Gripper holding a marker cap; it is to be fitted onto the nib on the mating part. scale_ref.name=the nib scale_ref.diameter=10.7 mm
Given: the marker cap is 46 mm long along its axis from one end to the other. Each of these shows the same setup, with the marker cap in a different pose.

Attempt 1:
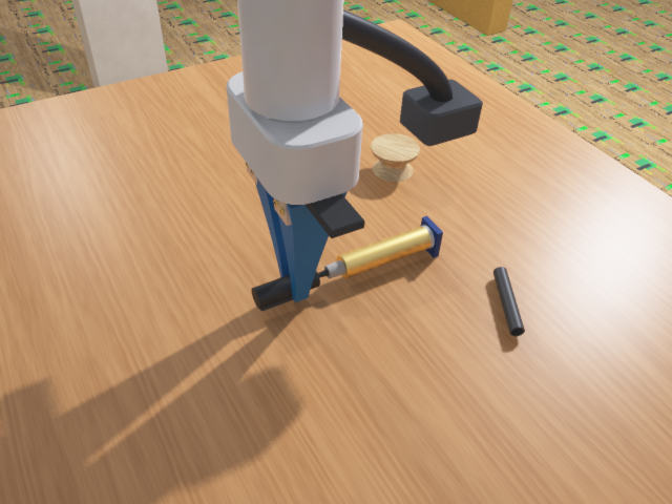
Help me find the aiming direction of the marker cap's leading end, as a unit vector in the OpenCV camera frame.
[0.88, -0.31, 0.36]

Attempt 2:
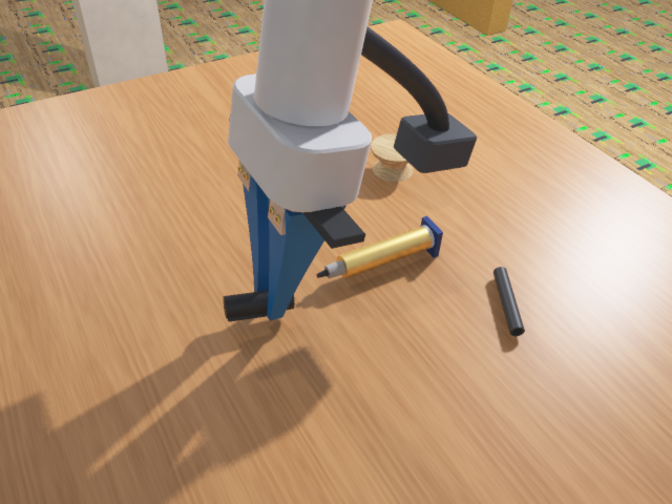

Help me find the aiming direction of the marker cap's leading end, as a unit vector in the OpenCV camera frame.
[0.96, -0.11, 0.27]

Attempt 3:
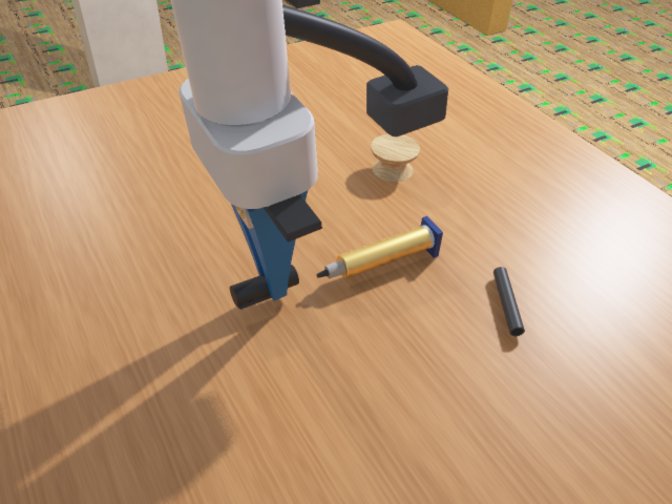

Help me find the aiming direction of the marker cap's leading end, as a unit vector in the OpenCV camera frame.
[0.88, -0.31, 0.36]

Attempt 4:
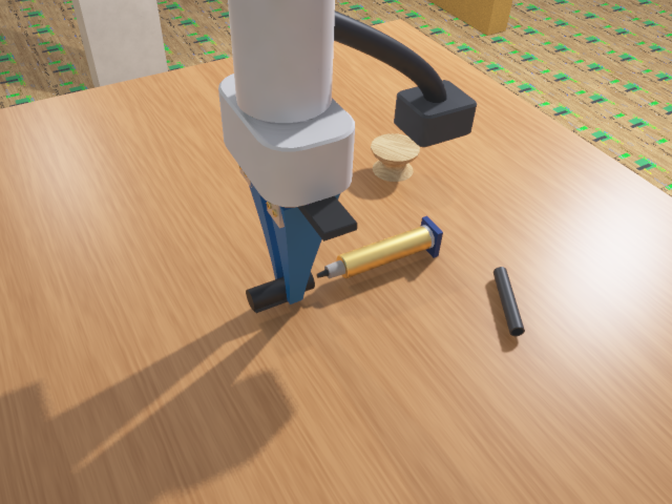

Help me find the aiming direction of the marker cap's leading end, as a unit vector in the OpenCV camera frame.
[0.88, -0.31, 0.36]
